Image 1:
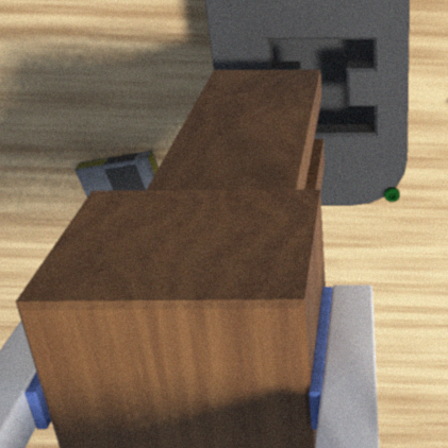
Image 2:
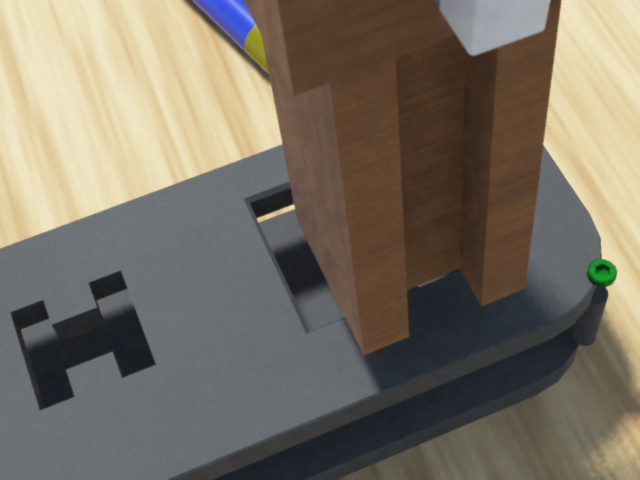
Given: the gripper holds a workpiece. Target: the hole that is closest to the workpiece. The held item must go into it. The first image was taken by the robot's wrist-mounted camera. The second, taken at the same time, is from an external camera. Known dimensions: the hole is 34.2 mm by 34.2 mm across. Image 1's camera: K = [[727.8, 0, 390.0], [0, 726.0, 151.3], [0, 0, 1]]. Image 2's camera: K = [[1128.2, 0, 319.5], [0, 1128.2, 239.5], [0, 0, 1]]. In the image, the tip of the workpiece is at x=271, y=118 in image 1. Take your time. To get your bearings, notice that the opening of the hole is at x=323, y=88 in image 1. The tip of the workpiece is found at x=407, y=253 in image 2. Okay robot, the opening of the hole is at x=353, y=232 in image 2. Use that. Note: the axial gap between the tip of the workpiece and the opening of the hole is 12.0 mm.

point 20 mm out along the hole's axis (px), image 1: x=318, y=114
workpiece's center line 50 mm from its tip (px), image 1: x=245, y=198
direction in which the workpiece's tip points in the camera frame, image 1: [-0.01, -0.46, 0.89]
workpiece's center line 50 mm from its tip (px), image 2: x=400, y=85
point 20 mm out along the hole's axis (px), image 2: x=349, y=177
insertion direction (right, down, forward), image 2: [0.07, 0.54, 0.84]
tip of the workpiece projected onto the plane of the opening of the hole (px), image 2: x=407, y=284
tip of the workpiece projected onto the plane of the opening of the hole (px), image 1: x=276, y=102
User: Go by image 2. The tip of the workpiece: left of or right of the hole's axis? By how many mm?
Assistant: right, 11 mm
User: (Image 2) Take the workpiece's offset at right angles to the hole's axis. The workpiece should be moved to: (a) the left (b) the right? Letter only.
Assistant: a
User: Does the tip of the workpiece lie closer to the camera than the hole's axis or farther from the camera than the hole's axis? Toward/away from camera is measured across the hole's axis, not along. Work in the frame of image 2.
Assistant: closer
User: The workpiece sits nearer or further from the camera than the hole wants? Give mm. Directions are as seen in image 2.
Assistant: Nearer, 13 mm.
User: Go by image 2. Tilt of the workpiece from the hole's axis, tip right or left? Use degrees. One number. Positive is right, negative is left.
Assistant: 1
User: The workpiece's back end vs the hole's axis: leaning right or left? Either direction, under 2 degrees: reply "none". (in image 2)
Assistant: none
